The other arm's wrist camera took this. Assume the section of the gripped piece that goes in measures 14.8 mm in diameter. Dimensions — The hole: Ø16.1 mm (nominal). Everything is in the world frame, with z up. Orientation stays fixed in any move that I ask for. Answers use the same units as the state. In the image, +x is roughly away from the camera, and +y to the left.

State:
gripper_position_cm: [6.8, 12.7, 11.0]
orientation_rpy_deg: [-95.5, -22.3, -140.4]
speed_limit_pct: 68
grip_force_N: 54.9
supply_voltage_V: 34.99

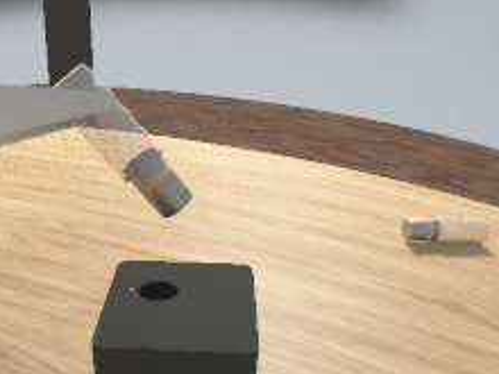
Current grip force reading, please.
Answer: 54.9 N
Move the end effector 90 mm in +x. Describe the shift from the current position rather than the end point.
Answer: [9.0, 0.0, 0.0]
